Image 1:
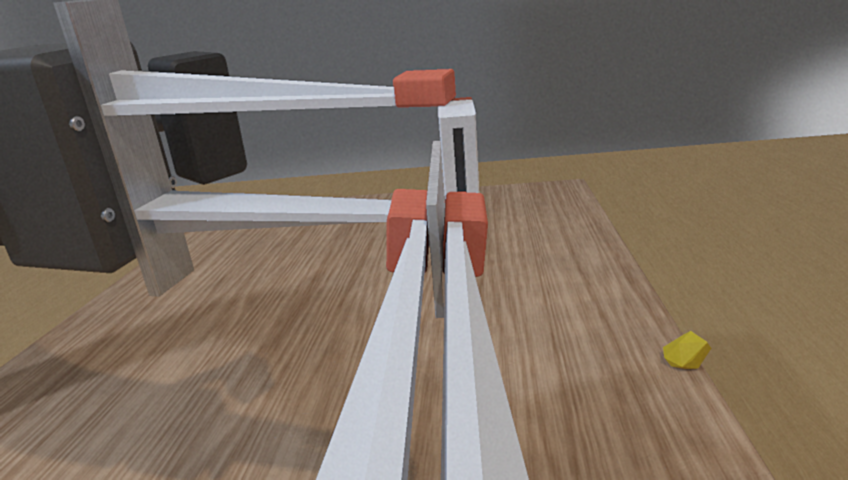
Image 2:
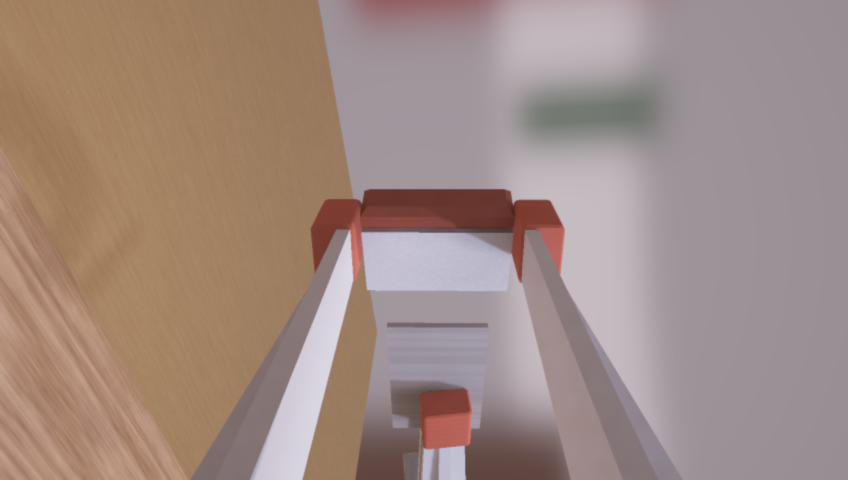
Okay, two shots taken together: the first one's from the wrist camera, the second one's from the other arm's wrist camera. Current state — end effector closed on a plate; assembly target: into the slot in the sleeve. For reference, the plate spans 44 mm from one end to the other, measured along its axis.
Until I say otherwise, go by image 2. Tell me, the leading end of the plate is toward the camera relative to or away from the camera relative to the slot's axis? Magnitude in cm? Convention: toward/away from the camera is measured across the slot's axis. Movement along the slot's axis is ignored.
toward, 0.6 cm
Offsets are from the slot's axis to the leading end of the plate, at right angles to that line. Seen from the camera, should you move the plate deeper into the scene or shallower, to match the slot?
Deeper
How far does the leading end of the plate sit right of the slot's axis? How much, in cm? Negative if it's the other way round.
0.0
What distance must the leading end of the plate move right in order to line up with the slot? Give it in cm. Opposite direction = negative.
0.0
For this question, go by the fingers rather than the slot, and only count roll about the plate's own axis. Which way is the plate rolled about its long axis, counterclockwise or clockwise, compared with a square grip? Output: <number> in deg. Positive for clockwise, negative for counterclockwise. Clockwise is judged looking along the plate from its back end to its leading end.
-6.5
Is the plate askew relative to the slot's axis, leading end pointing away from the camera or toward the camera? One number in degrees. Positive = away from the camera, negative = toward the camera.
1.1
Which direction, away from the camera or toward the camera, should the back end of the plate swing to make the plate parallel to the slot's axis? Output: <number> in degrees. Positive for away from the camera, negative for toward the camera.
1.1
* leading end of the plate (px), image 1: (440, 188)
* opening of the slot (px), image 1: (460, 174)
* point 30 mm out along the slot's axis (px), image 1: (464, 213)
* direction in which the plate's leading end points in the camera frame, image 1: [0.04, -0.43, 0.90]
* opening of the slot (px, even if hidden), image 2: (437, 277)
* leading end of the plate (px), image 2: (437, 325)
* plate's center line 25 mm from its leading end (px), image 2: (436, 385)
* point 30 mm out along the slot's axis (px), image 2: (436, 354)
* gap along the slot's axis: 1.1 cm
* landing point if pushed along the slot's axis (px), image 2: (438, 294)
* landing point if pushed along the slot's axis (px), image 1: (440, 174)
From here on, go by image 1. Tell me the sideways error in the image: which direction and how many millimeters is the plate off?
Left, 6 mm
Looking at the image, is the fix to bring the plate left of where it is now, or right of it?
The fix is to bring it right.
